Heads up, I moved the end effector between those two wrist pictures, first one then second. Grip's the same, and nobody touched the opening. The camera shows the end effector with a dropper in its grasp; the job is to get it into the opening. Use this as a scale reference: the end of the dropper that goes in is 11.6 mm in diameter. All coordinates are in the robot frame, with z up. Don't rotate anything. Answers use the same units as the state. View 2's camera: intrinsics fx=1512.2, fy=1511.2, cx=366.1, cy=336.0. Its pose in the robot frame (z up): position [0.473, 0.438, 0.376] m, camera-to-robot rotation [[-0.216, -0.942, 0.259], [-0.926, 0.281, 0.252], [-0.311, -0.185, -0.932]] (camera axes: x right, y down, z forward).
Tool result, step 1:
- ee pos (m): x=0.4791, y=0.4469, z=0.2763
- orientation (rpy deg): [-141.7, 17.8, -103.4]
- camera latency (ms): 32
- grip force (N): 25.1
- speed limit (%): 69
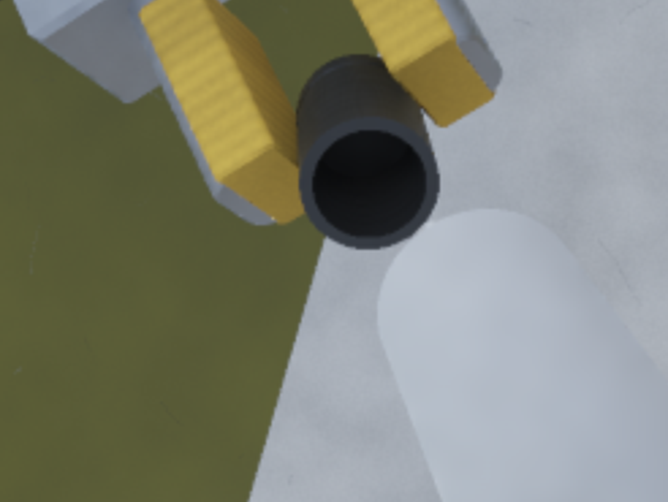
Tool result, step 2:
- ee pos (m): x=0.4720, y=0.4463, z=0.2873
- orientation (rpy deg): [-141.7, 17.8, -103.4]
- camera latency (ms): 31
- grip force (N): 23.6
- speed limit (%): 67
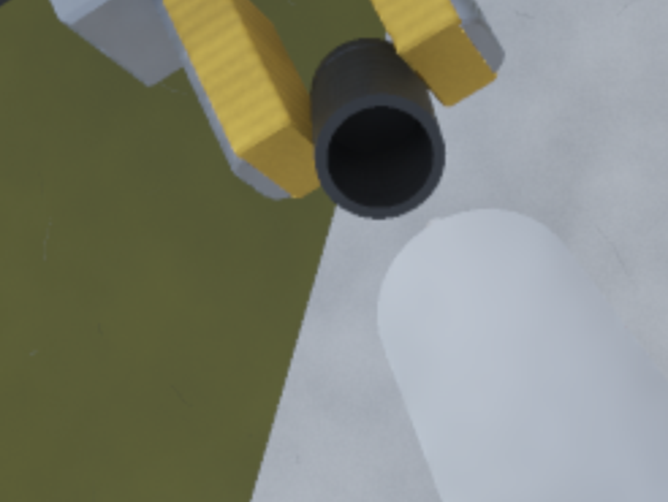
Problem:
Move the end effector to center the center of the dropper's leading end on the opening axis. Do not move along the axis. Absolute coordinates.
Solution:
x=0.4713, y=0.4508, z=0.2876
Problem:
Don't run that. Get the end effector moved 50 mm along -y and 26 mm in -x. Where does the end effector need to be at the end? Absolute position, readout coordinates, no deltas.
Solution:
x=0.4460, y=0.3963, z=0.2873
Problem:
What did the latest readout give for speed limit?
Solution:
67%
